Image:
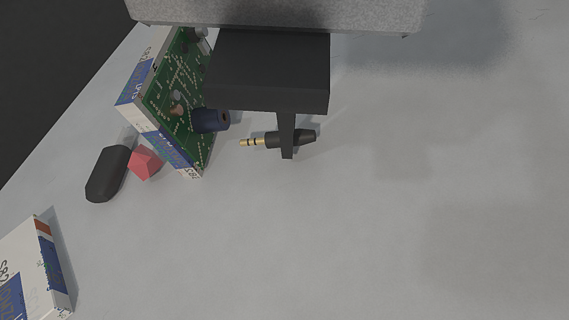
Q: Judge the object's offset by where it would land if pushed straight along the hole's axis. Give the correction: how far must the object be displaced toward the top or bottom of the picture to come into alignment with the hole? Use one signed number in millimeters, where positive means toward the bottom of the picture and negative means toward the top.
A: -14 mm
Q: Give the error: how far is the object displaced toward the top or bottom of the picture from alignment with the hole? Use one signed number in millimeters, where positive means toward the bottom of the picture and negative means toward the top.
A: +14 mm
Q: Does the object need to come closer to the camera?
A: No.
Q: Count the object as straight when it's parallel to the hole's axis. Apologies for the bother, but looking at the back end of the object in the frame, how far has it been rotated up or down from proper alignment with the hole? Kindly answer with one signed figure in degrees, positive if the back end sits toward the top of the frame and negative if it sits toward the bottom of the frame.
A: -2°
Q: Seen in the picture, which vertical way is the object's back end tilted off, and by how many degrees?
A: Down, 2°
